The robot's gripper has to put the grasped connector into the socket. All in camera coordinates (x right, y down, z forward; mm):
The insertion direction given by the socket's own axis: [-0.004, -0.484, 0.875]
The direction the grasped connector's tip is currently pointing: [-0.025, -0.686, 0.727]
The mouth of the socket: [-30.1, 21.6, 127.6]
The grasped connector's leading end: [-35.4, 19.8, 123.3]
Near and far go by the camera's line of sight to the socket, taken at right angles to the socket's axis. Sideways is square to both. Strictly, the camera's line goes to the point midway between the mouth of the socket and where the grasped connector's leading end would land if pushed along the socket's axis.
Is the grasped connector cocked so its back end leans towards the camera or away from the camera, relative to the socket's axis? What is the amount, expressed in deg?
13 degrees away

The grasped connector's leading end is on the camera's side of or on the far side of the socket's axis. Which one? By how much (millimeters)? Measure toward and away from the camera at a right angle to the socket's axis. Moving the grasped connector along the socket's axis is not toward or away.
1.3 mm to the camera's side

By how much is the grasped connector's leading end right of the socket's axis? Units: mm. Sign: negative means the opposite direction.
-6.3

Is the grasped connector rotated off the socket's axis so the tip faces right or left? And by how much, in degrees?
7 degrees left
